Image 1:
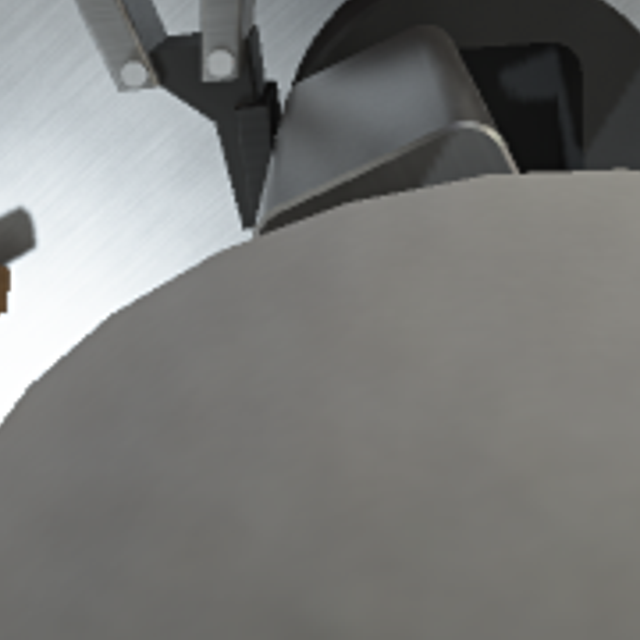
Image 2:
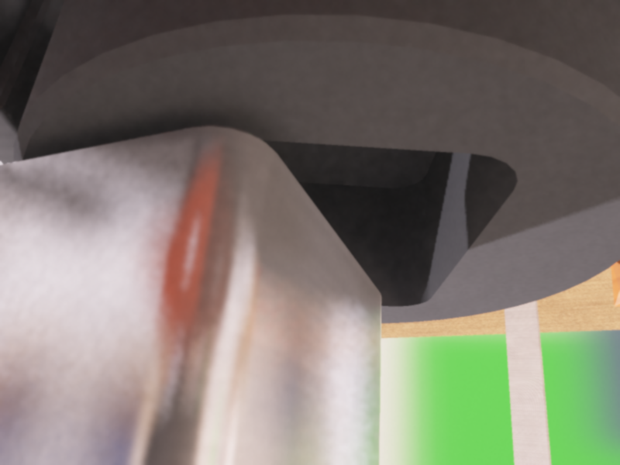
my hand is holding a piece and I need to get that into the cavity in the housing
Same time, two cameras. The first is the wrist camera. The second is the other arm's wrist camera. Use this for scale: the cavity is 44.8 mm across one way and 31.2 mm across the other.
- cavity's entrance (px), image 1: (493, 176)
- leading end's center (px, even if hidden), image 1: (414, 168)
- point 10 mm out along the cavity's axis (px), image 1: (502, 197)
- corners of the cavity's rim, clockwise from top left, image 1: (392, 54), (581, 39), (584, 287), (409, 304)
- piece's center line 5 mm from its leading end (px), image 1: (415, 178)
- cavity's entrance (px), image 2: (336, 249)
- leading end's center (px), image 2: (221, 247)
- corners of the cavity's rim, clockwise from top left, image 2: (168, 134), (538, 158), (423, 308), (232, 295)
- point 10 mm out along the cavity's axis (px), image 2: (332, 328)
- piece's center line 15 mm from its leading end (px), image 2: (200, 380)
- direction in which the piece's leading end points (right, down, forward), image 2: [0.07, -0.90, 0.43]
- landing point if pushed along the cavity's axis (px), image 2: (224, 230)
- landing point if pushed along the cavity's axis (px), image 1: (413, 164)
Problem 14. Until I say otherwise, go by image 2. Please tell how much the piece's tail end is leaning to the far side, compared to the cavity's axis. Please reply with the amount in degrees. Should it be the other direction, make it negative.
-1
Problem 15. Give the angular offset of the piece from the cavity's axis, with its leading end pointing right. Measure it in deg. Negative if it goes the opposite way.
0
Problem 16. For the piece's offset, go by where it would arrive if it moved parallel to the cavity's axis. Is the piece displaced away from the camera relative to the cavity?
No
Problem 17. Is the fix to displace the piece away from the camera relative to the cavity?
Yes
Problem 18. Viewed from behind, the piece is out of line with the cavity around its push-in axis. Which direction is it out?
Counterclockwise
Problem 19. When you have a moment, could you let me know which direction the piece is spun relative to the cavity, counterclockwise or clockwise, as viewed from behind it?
Counterclockwise
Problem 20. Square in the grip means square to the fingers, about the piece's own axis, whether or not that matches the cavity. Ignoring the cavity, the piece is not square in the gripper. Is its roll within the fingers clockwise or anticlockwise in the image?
Anticlockwise
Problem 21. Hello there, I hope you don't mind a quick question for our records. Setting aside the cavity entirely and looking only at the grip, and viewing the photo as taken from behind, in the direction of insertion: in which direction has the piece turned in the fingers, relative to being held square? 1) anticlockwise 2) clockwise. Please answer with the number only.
1
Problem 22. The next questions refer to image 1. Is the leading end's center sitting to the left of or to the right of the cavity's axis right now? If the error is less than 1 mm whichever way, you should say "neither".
left
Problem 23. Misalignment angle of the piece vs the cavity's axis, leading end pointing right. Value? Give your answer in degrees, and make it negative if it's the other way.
0
